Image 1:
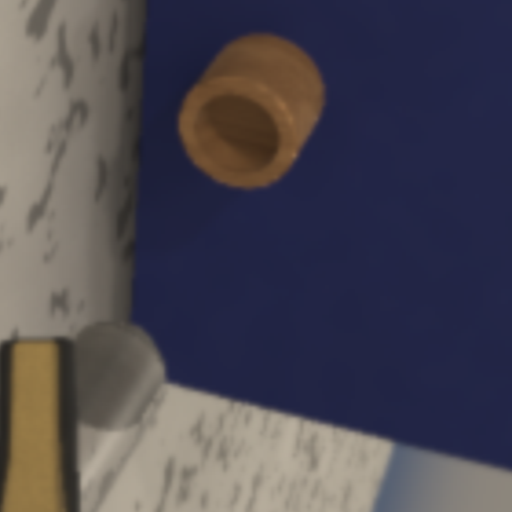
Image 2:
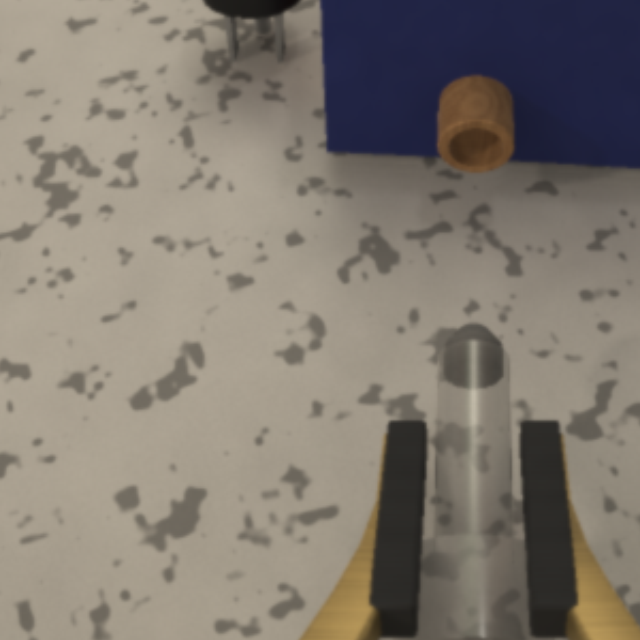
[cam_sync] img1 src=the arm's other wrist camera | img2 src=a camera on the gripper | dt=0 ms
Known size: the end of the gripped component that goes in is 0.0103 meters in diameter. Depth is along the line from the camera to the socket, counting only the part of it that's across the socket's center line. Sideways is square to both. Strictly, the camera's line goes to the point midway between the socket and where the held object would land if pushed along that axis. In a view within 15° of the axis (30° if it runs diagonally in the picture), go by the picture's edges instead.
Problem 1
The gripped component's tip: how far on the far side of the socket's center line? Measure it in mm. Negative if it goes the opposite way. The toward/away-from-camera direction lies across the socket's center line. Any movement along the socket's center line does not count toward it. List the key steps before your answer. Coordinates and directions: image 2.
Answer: Image 2: leading end at [473, 331], socket at [476, 147]
Image 1: leading end at [130, 343], socket at [236, 134]
Let g be the gap along the axis, d the offset away from image 2's camera, and s the offset to the right in image 2
s ≈ -0.5 mm
In image 2 it looks 32.3 mm out along the axis: 0.71 g + 0.7 d = 32.3
In image 1 it looks 3.0 mm across the axis (right is positive): -0.87 d + 0.49 s = 3.0
Solving: g = 49.2 mm, d = -3.7 mm
Final answer: -3.7
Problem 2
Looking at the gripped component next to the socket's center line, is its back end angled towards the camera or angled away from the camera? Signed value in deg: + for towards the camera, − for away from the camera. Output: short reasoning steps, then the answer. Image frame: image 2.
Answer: Leading end at [473, 331]
50 mm back along its center line: [473, 604]
If it were straight, that would be at [473, 604]
The difference has a component of 0.0 px away from the camera
At about 1.97 px/mm, that's 0.0 / 1.97 = 0.0 mm
Its back end leans asin(0.0 / 50) = 0° that way
Final answer: 0
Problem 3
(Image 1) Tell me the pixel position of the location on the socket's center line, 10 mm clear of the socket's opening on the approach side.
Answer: [212, 170]
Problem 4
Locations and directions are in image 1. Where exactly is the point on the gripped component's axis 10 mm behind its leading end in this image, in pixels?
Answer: [95, 397]
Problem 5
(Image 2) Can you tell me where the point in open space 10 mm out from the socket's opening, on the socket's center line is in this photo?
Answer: [476, 182]
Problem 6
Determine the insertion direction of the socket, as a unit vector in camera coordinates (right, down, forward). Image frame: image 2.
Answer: [0.00, -0.79, 0.62]
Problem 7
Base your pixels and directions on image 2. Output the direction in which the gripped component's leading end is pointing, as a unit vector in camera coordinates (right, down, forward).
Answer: [0.00, -0.79, 0.62]
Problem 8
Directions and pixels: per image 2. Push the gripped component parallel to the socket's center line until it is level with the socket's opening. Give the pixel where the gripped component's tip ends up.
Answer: [473, 135]
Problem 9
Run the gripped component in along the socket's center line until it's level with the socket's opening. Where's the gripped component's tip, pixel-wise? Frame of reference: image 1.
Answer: [263, 134]
